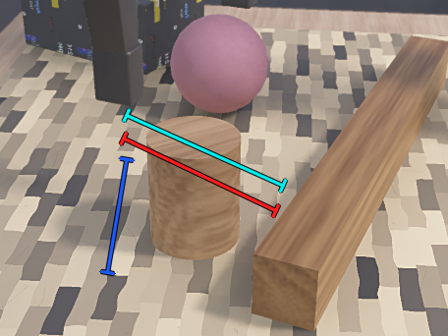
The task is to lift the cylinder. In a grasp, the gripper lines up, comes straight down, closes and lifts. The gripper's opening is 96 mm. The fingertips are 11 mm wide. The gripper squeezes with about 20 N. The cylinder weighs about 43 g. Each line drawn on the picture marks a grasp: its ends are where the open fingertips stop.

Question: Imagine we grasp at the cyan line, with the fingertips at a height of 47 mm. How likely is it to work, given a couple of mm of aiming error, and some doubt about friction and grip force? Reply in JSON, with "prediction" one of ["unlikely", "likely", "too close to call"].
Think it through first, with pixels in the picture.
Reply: Open fingertips: (126, 115) and (283, 185)
Way in: clear.
The fingers overlap it by 5 mm from their tips.
Width at the pads: 41 mm
Once gripped, the pads press on it head-on.
Weight: about 43 g
Center of mass: (194, 186), 0 mm horizontally from the middle of where it's gripped
The pads can hold that.
Answer: {"prediction": "likely"}
